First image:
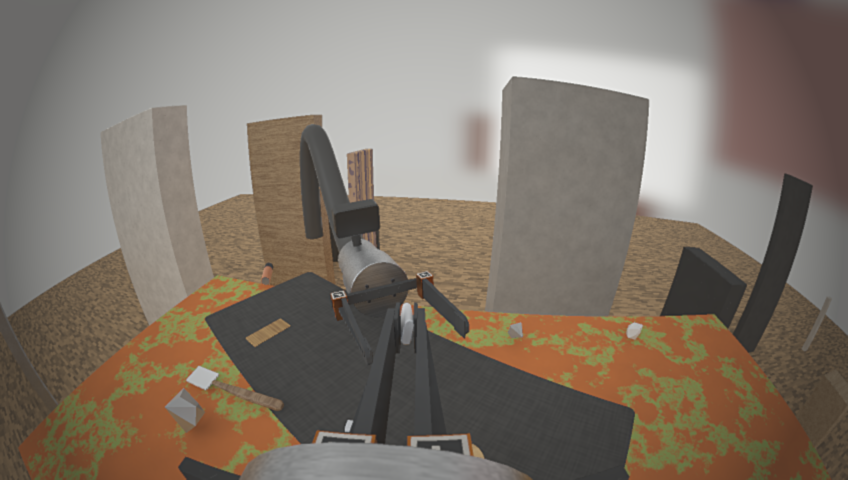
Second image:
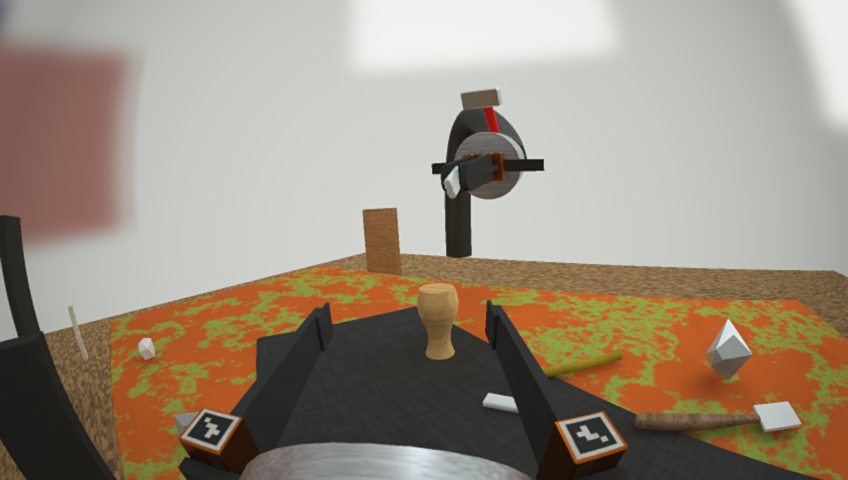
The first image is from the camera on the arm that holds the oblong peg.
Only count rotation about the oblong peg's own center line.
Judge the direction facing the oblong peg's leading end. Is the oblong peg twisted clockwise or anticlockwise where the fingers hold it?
Anticlockwise
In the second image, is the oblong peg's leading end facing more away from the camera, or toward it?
Toward
